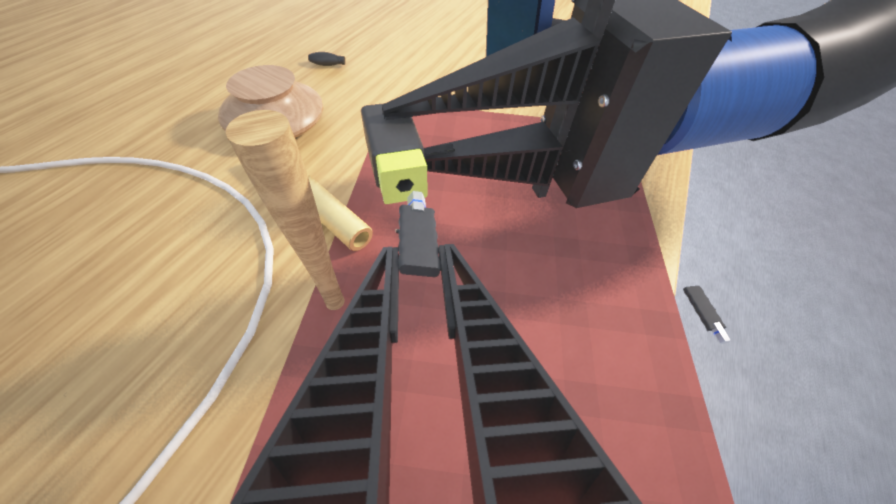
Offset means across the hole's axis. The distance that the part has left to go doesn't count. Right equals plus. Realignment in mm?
-2.7 mm

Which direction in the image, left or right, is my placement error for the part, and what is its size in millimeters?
Right, 2.7 mm

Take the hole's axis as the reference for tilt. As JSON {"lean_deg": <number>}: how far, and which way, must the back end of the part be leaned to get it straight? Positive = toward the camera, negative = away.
{"lean_deg": -15}

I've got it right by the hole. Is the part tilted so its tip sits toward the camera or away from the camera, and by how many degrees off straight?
Tip away from the camera, 15°

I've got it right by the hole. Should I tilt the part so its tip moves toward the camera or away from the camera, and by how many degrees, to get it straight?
Tip toward the camera, 15°

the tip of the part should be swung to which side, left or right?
left

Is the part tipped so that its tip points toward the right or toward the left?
Its tip points toward the right.

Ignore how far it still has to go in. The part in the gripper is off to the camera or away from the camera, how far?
To the camera, 3.0 mm.

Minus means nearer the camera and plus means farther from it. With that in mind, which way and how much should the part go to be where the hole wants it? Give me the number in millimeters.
+3.0 mm

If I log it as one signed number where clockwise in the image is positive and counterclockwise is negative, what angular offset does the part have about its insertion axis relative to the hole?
13°
